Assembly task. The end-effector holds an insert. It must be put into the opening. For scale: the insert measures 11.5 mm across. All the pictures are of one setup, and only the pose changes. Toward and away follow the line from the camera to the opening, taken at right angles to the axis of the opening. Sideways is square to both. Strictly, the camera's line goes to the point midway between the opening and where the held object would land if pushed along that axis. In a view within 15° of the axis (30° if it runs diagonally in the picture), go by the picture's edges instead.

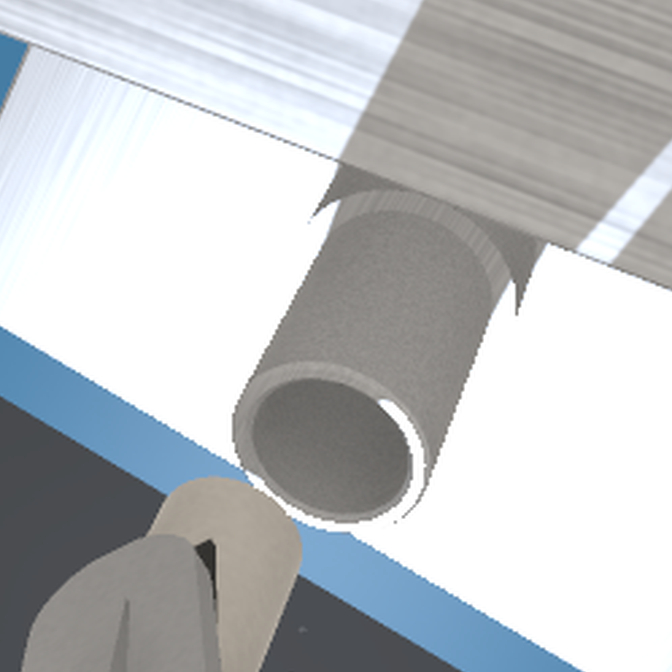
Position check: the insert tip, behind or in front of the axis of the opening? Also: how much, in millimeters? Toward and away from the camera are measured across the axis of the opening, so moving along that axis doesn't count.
Behind, 6.7 mm

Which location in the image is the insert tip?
(229,539)

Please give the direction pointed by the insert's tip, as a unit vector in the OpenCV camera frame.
[0.29, -0.41, 0.86]

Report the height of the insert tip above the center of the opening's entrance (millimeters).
6.4 mm

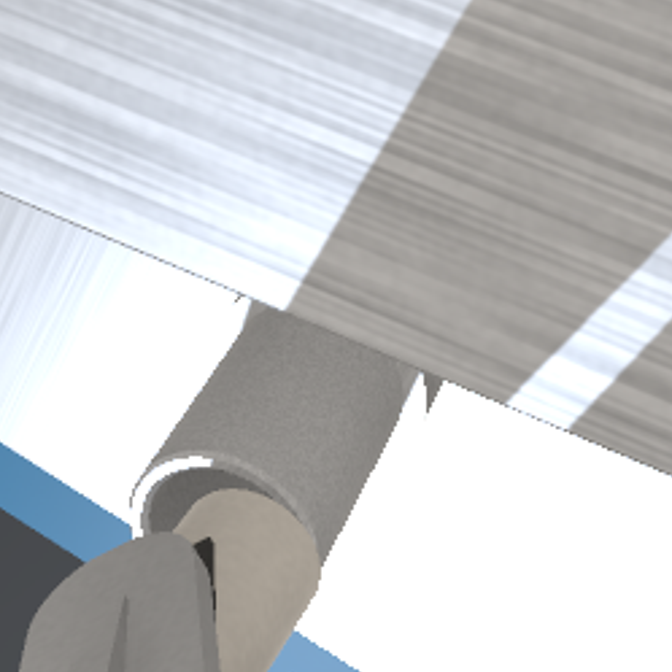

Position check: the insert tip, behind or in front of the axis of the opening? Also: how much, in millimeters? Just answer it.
In front, 2.8 mm

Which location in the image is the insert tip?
(250,554)

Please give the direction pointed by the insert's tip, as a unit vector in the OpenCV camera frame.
[0.41, -0.34, 0.85]

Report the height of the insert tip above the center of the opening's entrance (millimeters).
2.6 mm

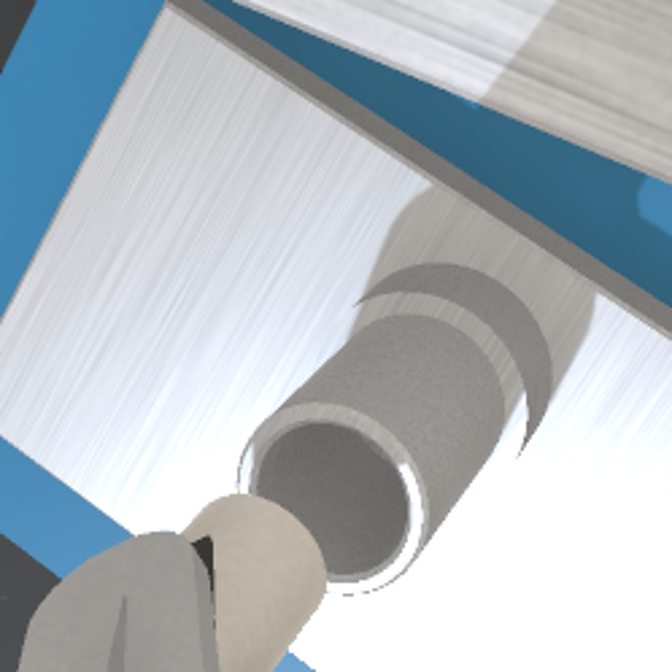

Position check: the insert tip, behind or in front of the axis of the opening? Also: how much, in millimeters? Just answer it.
Behind, 4.0 mm

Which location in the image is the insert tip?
(257,561)

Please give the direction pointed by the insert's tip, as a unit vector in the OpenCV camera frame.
[0.45, -0.31, 0.84]

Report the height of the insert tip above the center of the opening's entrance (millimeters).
6.9 mm

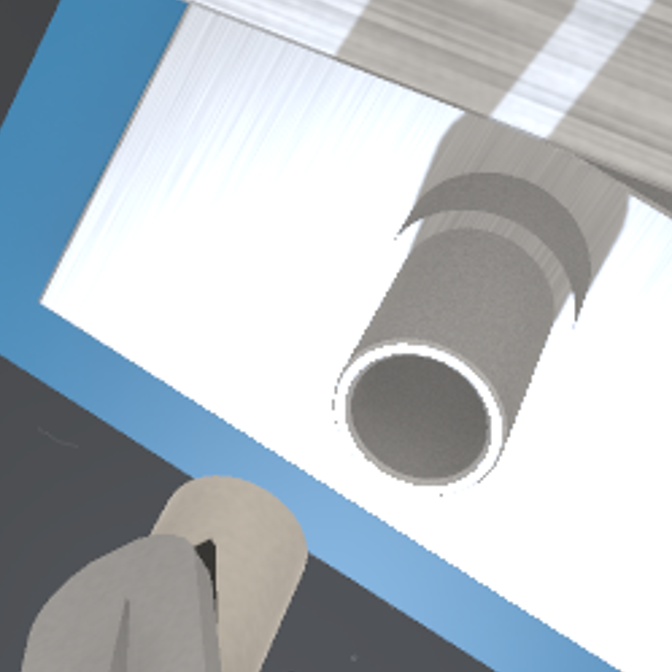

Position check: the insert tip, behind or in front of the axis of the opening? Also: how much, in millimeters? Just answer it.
In front, 2.4 mm

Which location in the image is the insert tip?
(235,537)

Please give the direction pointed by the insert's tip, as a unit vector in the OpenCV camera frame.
[0.32, -0.43, 0.84]

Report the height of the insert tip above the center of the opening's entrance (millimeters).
29.4 mm

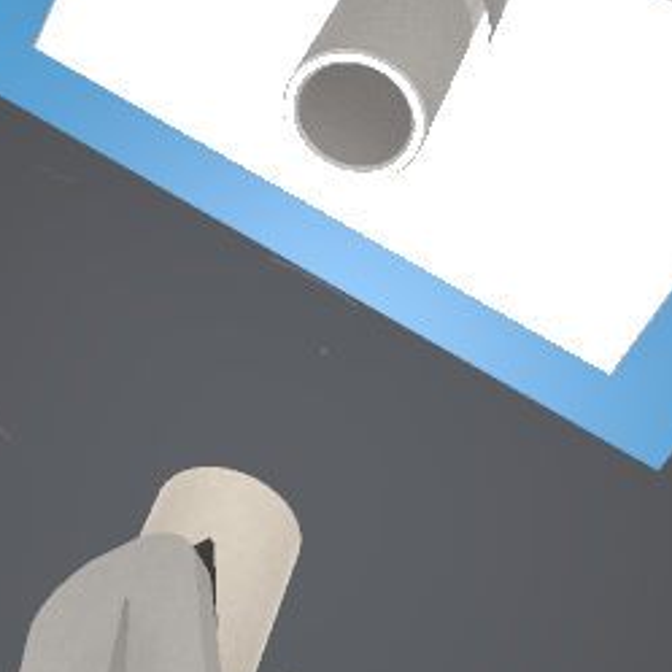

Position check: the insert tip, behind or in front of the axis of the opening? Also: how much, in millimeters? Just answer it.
In front, 5.2 mm

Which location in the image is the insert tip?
(227,525)

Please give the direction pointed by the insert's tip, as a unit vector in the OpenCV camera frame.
[0.29, -0.49, 0.82]

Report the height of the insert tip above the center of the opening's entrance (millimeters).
68.0 mm

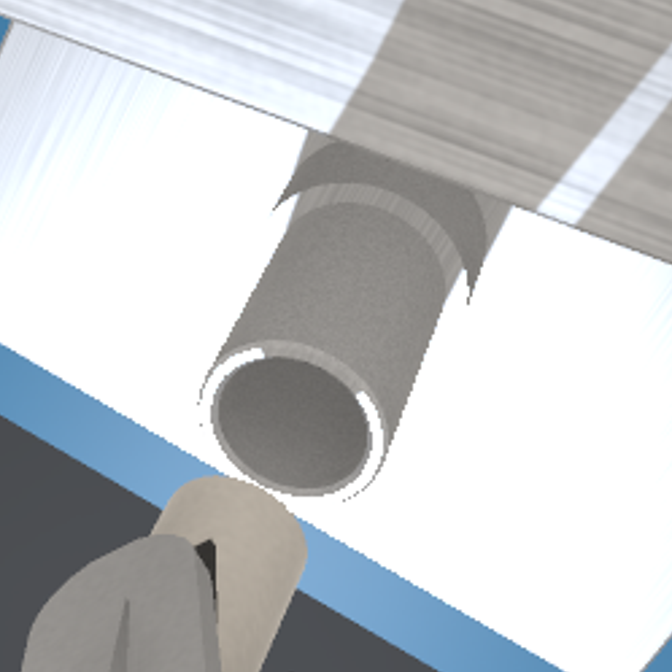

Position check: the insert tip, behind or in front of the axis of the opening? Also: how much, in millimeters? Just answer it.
Behind, 2.4 mm

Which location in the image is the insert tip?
(235,537)

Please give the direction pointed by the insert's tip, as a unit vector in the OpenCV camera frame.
[0.32, -0.43, 0.84]

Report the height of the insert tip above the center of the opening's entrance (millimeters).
11.8 mm

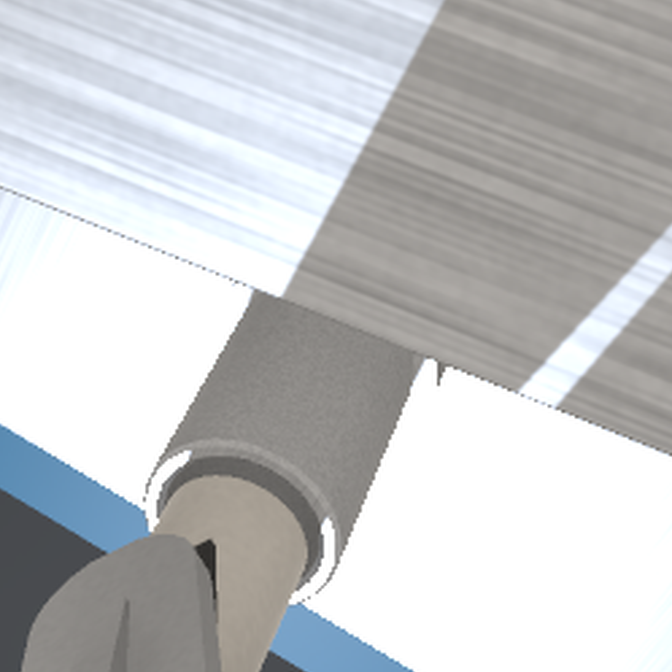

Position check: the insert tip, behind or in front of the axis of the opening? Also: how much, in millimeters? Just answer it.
0.0 mm

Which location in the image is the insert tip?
(235,537)

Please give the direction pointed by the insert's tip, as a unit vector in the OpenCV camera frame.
[0.32, -0.43, 0.84]

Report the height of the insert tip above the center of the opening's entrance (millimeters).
1.1 mm

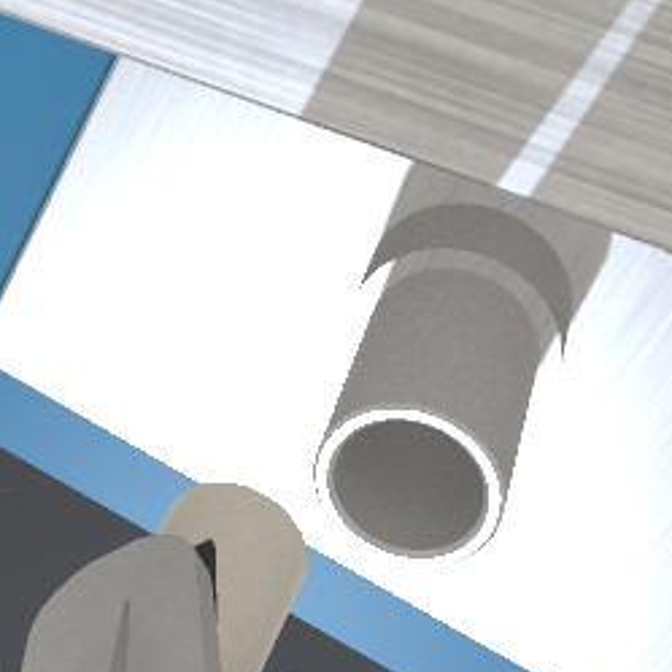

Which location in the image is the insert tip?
(236,545)

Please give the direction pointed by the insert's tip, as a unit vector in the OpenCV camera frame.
[0.32, -0.38, 0.87]

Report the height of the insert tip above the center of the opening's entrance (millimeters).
14.3 mm
